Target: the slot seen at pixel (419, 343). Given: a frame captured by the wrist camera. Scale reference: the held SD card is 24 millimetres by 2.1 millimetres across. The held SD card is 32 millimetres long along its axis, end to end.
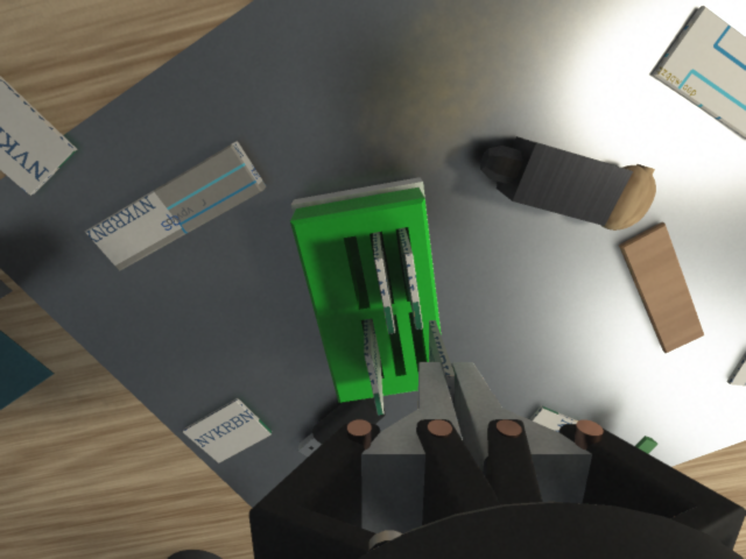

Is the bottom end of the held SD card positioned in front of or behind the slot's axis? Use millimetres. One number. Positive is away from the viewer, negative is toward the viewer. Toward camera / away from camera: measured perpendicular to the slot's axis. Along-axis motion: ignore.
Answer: -3.6
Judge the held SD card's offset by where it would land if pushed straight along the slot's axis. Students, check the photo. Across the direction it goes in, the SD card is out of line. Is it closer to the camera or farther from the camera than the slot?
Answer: Closer
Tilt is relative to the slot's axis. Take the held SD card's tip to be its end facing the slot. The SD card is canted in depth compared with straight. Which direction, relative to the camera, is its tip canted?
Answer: Away from the camera
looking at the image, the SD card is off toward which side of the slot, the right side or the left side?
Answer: the right side
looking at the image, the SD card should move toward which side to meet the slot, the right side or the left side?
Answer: the left side
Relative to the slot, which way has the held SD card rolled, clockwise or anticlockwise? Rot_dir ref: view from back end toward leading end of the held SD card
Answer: Clockwise
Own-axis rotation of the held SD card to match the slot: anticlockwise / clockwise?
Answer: Anticlockwise
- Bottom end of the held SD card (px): [432, 354]
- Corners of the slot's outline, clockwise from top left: [408, 312], [420, 310], [428, 371], [417, 373]
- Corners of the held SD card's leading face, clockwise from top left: [428, 320], [435, 319], [435, 386], [428, 386]
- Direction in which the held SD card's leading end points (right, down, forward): [0.00, -0.32, 0.95]
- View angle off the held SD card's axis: 30 deg
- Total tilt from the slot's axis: 7 deg
